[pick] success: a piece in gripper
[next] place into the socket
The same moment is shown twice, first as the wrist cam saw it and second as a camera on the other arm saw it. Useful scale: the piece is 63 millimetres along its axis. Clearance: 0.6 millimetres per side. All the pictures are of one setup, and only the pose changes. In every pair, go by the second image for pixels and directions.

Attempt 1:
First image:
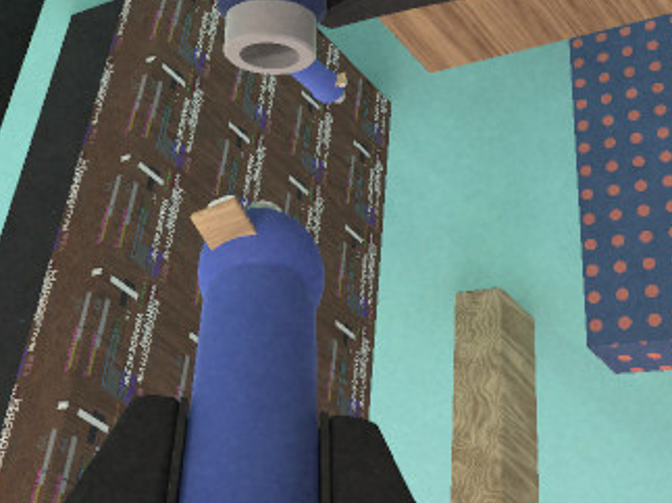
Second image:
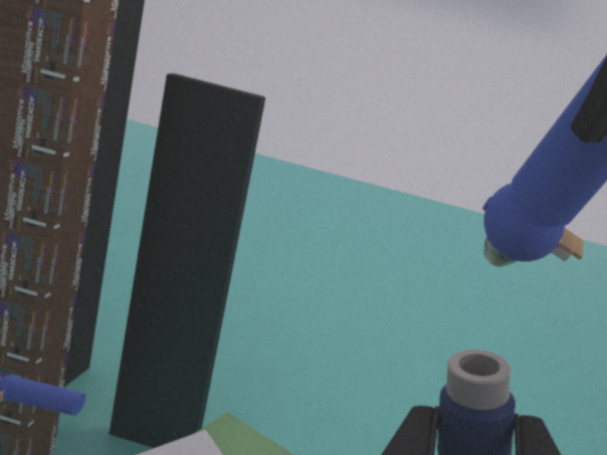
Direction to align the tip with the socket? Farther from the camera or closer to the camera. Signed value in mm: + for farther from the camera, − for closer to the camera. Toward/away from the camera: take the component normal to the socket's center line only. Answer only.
1.4

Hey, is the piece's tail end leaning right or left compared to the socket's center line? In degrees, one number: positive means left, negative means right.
-29

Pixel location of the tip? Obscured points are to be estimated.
[494, 257]

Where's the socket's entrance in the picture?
[479, 364]

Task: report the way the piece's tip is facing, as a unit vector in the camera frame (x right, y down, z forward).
[-0.46, 0.75, 0.48]

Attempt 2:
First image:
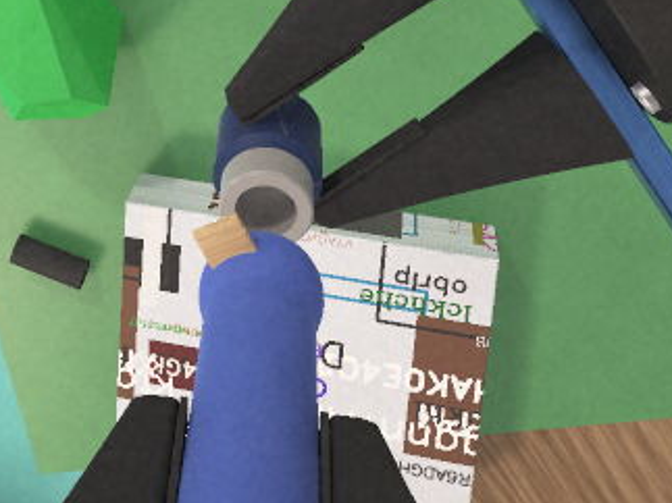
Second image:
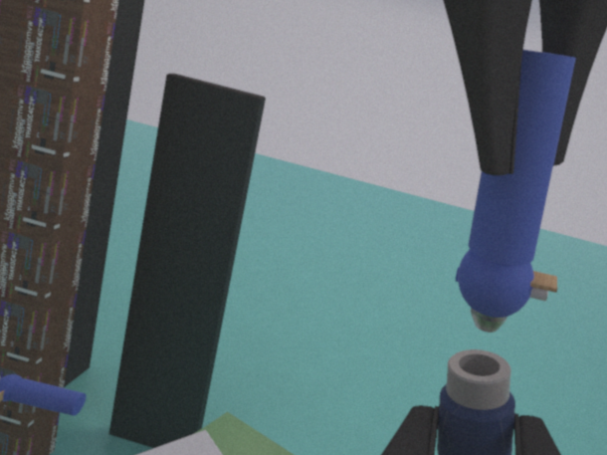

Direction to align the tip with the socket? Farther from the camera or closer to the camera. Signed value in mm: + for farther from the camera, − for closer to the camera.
0.8

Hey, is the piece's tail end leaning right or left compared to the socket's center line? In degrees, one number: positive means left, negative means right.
-7

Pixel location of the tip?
[486, 325]

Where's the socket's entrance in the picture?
[479, 364]

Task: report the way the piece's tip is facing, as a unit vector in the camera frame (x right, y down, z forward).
[-0.15, 0.97, 0.22]

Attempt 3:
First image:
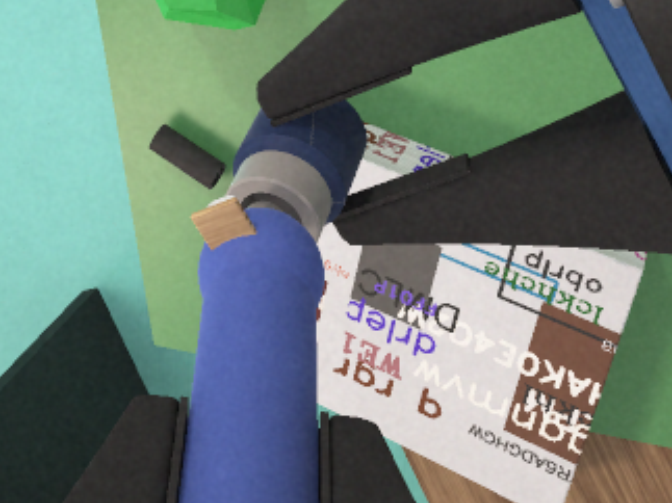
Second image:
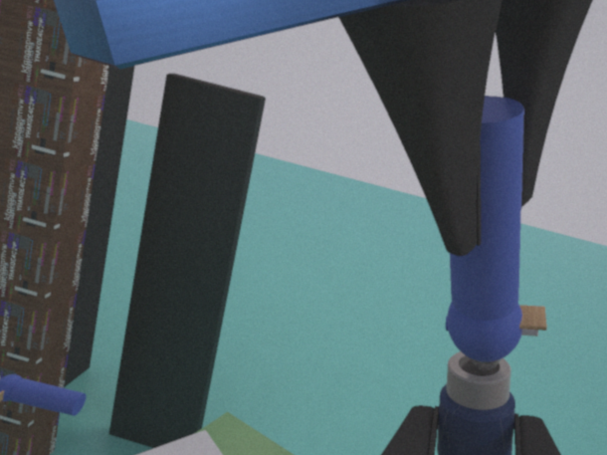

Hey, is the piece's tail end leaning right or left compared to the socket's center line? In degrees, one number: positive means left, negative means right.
3

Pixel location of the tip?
[485, 361]

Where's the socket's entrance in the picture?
[479, 364]

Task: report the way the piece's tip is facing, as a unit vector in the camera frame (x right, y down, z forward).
[0.05, 0.91, 0.40]

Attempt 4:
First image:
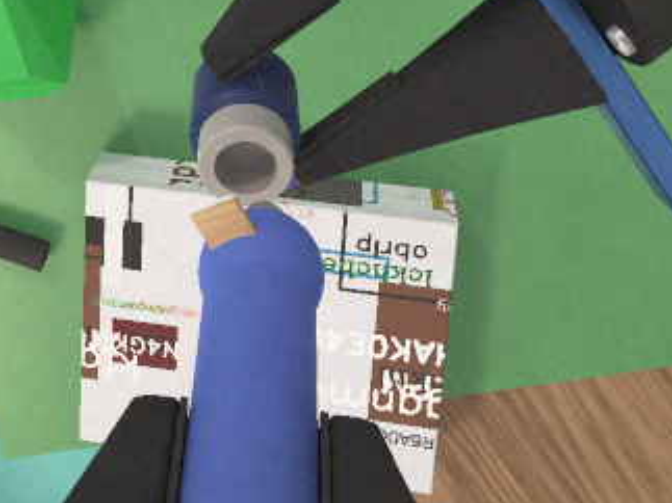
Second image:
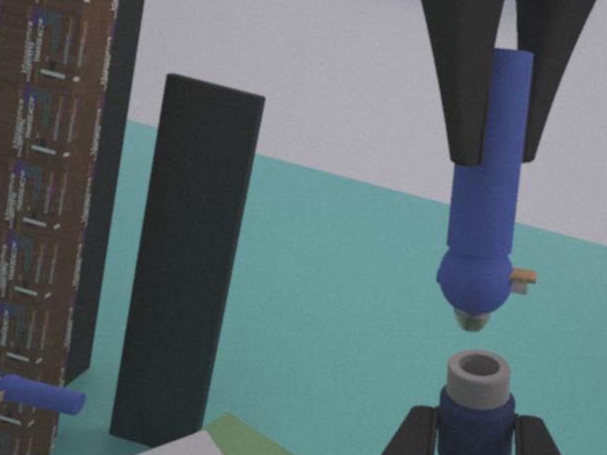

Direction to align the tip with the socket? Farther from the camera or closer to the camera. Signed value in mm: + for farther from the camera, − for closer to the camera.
1.5

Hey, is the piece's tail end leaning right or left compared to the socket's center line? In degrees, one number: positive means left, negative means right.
-2

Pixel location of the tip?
[470, 326]

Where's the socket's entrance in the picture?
[479, 364]

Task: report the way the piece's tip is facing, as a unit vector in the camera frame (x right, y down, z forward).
[-0.09, 0.99, 0.09]

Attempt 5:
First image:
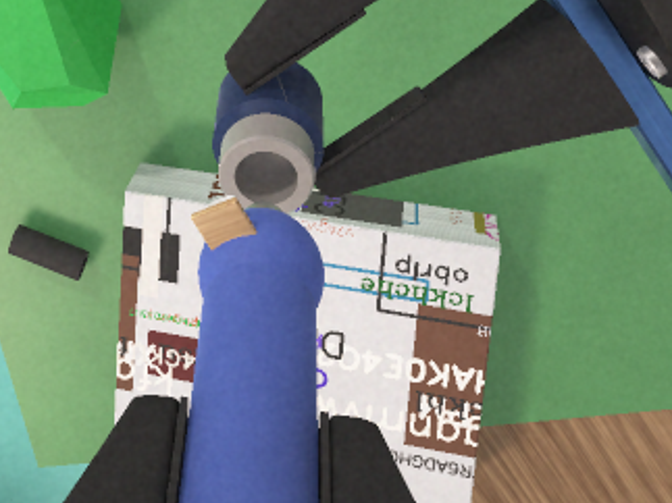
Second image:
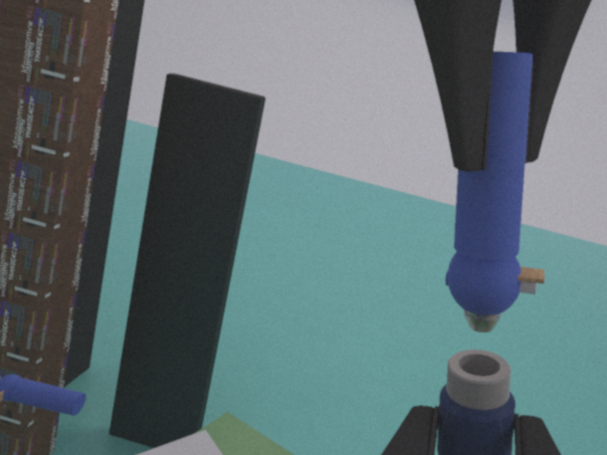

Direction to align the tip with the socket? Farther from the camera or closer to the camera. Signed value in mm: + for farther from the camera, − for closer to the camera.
0.0

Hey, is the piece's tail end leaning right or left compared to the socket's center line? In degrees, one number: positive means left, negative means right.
0

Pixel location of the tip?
[481, 327]

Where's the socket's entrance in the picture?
[479, 364]

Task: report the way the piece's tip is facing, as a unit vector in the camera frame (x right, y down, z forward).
[-0.04, 0.99, 0.13]

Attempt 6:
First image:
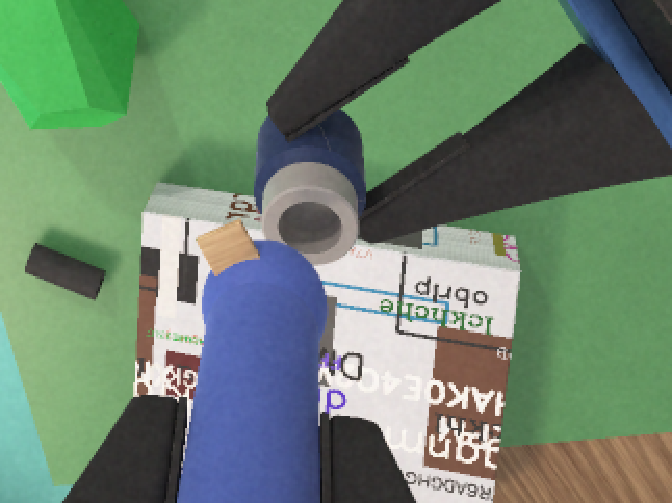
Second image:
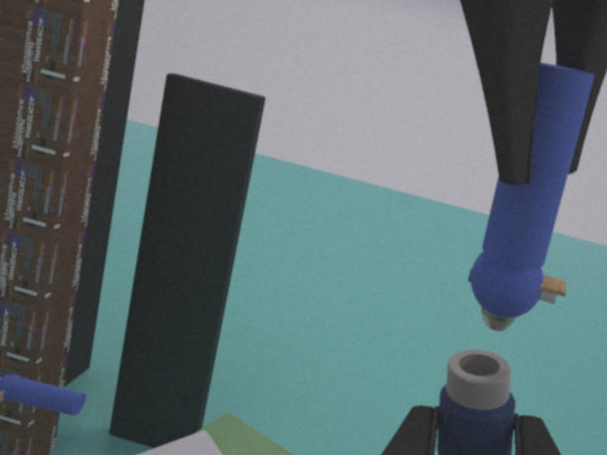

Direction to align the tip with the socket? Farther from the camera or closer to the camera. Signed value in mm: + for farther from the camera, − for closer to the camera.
-5.3

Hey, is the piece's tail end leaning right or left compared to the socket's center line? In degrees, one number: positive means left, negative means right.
-9

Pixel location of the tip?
[495, 324]

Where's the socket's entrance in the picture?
[479, 364]

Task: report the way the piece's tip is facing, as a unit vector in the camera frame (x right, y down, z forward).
[-0.19, 0.95, 0.23]
